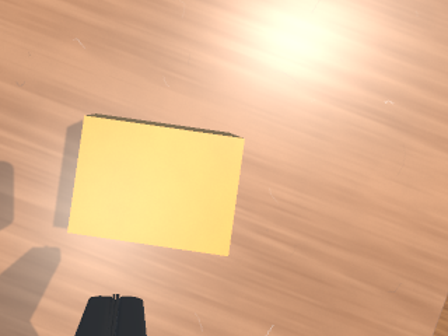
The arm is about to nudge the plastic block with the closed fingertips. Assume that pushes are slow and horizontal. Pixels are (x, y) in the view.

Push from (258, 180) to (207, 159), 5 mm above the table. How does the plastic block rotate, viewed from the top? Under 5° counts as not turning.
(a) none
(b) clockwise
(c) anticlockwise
c

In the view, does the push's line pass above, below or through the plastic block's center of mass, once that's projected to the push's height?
Above it

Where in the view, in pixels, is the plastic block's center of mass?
(155, 178)

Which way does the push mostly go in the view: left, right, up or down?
left
